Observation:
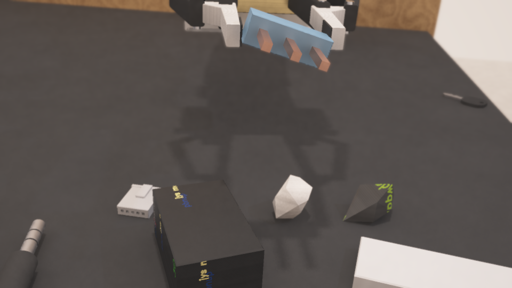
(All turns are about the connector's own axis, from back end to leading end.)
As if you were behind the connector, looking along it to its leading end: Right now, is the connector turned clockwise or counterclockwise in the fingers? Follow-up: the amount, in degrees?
counterclockwise, 17°
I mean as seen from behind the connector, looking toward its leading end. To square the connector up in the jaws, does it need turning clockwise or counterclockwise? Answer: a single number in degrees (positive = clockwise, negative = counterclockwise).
+17
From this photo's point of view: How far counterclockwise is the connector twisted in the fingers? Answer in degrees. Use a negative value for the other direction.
-17
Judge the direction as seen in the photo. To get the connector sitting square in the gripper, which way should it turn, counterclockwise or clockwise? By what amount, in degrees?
counterclockwise, 17°
